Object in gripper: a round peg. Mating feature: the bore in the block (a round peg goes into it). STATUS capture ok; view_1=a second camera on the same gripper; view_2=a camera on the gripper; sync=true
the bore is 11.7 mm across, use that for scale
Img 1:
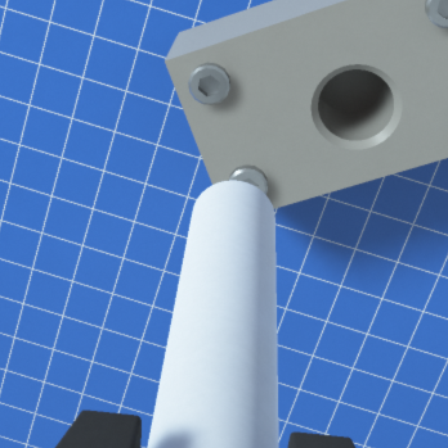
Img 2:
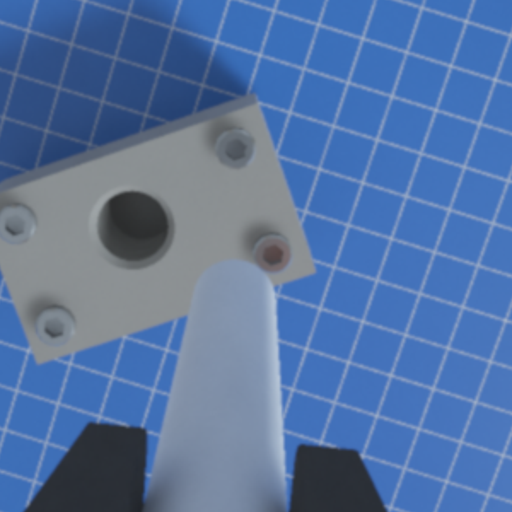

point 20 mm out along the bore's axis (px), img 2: (114, 262)
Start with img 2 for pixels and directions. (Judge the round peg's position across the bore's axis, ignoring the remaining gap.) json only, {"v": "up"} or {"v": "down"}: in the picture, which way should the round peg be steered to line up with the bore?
{"v": "down"}
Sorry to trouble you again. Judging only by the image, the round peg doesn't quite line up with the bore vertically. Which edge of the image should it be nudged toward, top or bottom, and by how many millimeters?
Bottom, 1.1 mm
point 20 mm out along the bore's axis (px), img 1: (367, 154)
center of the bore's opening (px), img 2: (131, 227)
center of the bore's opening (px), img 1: (356, 107)
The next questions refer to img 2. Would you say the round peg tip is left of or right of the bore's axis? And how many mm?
right, 16.7 mm
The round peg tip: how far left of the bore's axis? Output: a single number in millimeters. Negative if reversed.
-16.7
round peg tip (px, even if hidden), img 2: (234, 296)
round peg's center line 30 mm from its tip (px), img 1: (220, 366)
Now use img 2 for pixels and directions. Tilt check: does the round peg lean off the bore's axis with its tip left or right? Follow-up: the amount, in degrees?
right, 1°
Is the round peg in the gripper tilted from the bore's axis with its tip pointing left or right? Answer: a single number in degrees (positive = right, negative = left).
1
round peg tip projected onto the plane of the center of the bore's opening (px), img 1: (248, 112)
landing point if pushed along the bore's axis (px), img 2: (235, 221)
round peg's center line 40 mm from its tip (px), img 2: (219, 466)
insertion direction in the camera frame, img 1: [0.10, -0.31, 0.95]
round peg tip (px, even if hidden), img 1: (233, 215)
